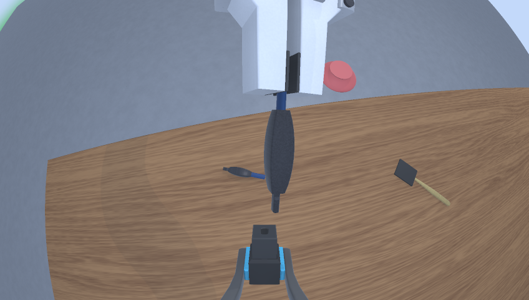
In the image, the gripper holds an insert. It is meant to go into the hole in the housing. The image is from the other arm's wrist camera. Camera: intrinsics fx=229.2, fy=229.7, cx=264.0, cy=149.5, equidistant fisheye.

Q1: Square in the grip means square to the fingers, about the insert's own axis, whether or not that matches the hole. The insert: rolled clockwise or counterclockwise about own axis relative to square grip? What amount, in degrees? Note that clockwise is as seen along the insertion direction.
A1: Hard to tell from this view: probably between 11° clockwise and 31° counterclockwise. I'd look again from closer, or from another side.
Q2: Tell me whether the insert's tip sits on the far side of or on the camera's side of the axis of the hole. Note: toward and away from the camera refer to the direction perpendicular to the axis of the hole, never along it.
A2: Far side
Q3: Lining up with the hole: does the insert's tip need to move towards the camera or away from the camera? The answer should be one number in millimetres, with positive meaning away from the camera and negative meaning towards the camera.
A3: -6
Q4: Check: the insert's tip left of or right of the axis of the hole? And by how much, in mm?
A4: Right, 4 mm
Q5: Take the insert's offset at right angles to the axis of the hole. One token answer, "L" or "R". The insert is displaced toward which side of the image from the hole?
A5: R
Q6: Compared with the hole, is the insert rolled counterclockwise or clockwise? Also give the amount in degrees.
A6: Can't tell exactly from this view: probably between 8° counterclockwise and 51° counterclockwise. I'd look again from closer, or from another side.
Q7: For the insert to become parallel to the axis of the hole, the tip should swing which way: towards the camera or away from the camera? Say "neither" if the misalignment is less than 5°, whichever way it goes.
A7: neither
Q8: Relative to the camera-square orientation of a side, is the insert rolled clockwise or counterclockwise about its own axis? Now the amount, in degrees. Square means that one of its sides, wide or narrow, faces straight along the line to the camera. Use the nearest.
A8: Hard to tell from this view: somewhere between 18° clockwise and 24° counterclockwise. I'd look again from closer, or from another side.
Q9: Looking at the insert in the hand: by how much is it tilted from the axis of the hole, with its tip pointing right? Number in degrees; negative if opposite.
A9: -3
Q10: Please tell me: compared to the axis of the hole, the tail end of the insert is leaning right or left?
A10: Right
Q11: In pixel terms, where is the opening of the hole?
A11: (264, 230)
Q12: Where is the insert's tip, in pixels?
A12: (274, 210)
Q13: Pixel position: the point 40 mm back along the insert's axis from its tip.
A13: (280, 112)
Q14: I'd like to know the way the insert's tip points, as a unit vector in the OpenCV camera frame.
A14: [-0.05, 0.99, 0.16]
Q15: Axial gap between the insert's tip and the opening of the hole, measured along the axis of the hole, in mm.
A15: 6 mm
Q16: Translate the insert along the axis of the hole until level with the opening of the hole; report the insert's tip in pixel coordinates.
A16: (274, 223)
